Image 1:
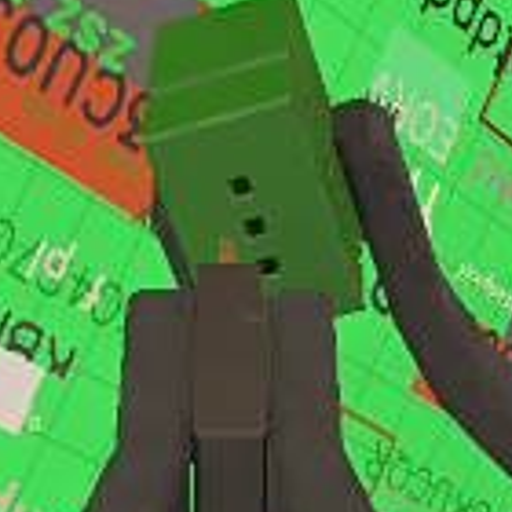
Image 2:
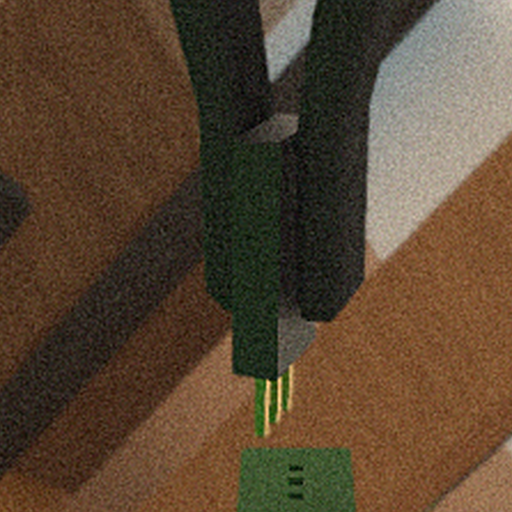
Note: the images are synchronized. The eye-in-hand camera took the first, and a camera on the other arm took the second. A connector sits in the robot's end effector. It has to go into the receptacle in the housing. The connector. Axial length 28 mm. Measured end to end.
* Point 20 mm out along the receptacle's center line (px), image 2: (296, 285)
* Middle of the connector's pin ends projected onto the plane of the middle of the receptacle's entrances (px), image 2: (274, 484)
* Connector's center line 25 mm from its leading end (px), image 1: (230, 486)
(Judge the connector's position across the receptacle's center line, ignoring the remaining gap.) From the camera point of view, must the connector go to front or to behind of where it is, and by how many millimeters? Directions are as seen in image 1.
To front, 1 mm
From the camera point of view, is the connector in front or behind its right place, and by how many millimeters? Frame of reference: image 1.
Behind, 1 mm
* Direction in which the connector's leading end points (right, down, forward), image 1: [-0.02, -0.53, 0.85]
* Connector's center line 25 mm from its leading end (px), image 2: (277, 158)
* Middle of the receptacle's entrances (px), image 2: (296, 481)
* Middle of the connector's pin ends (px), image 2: (273, 421)
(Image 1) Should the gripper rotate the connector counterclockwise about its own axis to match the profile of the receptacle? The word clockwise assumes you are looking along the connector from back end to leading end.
Yes
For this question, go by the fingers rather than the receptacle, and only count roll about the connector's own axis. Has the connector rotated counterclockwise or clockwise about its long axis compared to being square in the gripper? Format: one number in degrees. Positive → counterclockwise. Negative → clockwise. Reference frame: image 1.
0
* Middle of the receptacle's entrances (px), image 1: (254, 228)
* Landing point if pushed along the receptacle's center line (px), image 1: (229, 244)
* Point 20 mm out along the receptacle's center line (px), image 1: (250, 365)
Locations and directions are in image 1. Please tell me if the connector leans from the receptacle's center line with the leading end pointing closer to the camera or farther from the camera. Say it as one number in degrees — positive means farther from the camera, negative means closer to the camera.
-1
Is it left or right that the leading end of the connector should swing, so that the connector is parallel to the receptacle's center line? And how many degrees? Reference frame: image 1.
Right, 2°
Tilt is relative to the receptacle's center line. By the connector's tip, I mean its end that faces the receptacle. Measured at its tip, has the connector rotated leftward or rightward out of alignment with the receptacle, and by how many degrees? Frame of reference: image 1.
Leftward, 2°
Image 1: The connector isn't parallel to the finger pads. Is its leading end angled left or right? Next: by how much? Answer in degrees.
Left, 1°
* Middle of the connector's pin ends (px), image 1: (227, 287)
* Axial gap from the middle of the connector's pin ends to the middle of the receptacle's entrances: 7 mm
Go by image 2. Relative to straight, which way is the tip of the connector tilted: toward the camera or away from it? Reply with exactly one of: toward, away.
away
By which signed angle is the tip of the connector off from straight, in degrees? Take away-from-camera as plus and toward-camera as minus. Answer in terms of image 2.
+2°
